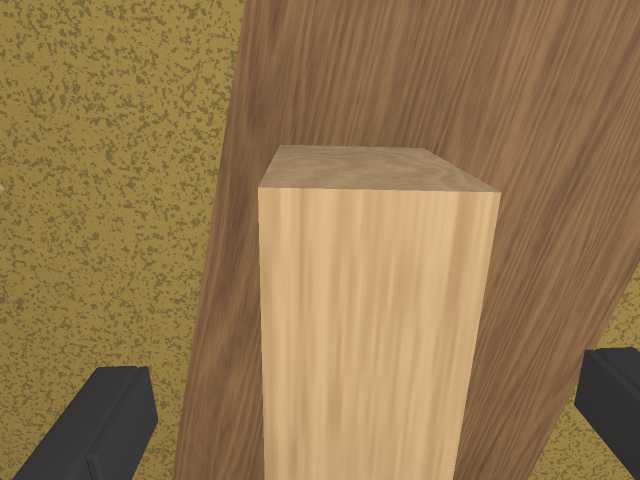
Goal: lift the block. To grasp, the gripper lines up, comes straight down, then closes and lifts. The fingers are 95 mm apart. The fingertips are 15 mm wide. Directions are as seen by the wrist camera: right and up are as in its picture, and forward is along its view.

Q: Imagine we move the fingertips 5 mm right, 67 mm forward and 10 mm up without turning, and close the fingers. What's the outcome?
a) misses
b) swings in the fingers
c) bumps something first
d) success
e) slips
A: d
